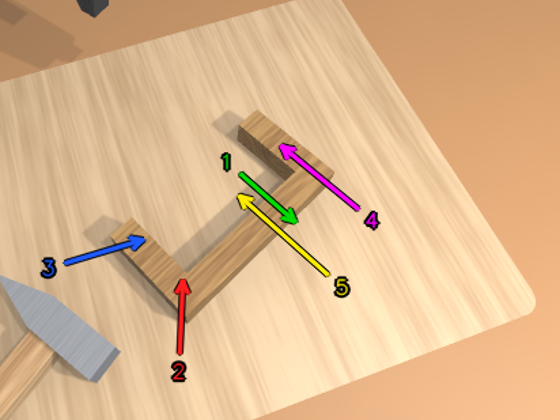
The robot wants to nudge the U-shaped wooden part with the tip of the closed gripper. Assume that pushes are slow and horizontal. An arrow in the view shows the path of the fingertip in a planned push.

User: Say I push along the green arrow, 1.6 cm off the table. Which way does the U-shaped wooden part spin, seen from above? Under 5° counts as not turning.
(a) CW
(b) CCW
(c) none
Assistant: a
